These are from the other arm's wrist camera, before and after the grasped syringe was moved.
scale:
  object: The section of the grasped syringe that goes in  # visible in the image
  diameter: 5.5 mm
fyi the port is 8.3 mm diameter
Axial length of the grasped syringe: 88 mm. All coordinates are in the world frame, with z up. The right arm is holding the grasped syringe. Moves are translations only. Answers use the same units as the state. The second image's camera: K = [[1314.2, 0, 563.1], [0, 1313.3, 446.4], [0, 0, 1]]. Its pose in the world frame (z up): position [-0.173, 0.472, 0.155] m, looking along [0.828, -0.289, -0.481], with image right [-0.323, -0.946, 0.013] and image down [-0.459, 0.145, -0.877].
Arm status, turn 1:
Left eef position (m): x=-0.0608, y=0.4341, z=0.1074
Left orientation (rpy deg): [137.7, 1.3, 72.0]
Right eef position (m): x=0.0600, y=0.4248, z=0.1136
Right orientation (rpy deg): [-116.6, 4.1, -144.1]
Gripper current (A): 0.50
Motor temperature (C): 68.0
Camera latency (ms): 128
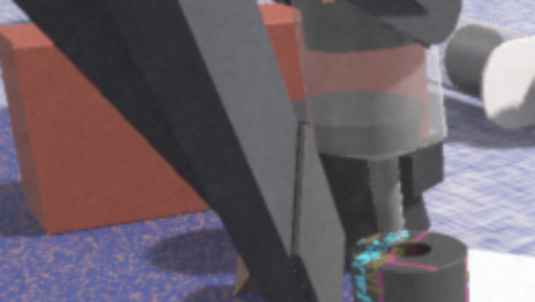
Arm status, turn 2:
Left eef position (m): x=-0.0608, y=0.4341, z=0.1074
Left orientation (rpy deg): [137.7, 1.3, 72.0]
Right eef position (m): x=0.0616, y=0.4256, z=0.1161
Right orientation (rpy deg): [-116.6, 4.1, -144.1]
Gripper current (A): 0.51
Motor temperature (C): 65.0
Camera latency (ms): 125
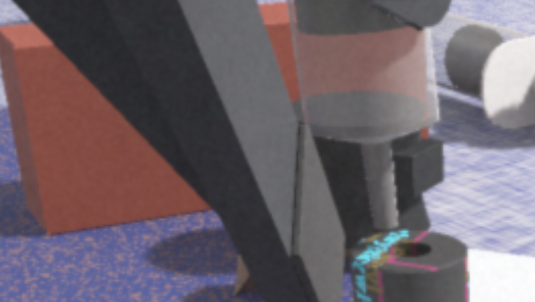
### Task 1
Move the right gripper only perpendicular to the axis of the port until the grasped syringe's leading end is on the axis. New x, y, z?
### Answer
x=0.0584, y=0.4221, z=0.1161
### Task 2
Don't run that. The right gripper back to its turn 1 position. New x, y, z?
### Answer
x=0.0600, y=0.4248, z=0.1136
